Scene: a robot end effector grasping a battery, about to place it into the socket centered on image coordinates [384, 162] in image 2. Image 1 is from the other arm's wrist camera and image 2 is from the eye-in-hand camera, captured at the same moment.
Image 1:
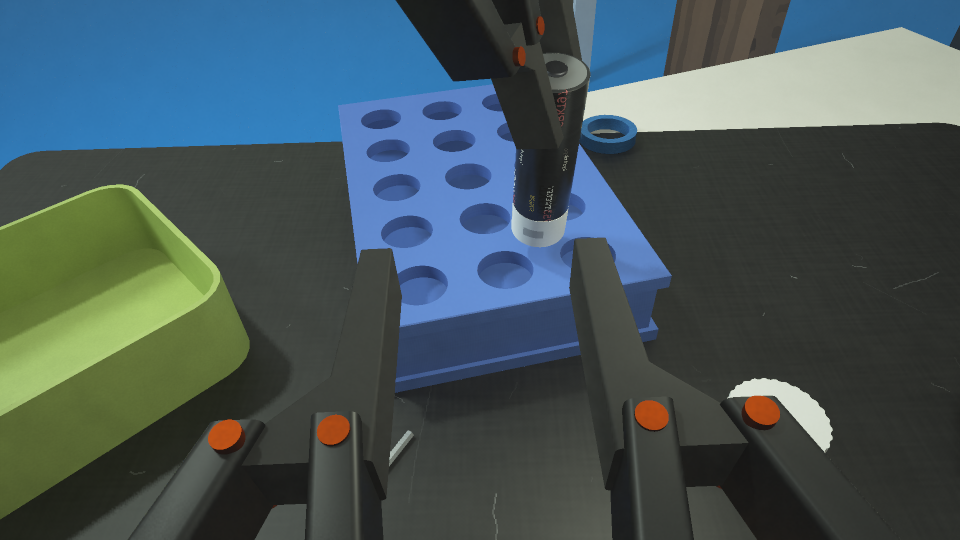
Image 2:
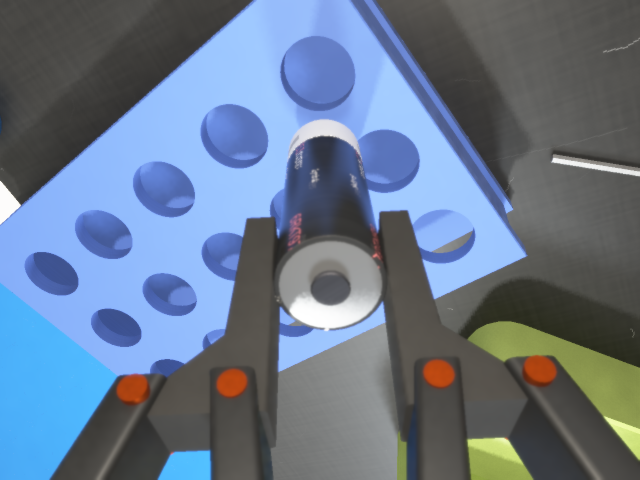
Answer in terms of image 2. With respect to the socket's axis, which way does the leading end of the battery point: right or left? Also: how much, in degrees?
Left, 7°

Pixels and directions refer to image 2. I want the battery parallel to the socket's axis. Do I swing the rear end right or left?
Left

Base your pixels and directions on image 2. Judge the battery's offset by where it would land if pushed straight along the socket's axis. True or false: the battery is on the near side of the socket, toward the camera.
True

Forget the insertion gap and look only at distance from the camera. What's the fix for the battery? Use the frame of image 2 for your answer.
Move it away from the camera.

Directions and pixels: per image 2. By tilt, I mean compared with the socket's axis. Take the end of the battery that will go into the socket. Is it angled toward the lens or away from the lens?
Away from the lens

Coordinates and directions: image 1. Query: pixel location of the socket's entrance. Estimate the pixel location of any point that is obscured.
(505, 269)

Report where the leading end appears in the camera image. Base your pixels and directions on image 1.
(537, 227)

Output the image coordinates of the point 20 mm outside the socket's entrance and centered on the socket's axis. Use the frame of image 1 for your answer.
(505, 228)

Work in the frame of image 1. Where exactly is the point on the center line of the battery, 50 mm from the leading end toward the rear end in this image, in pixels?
(549, 124)

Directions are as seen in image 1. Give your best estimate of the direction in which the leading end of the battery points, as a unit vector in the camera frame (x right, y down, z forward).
[0.01, 0.62, 0.79]

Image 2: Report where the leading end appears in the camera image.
(324, 153)

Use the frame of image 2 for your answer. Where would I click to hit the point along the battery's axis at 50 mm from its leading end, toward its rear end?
(328, 234)

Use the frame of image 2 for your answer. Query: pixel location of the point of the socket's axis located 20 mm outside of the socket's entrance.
(381, 194)

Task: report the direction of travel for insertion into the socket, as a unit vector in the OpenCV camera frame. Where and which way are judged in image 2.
[0.13, -0.56, 0.82]

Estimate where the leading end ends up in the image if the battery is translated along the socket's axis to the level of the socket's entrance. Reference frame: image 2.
(327, 140)

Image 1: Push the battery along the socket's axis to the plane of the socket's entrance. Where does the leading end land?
(537, 246)

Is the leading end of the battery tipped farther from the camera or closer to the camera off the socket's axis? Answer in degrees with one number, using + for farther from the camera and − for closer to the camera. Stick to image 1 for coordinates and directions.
10

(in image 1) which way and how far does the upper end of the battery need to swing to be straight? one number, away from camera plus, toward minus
+10°
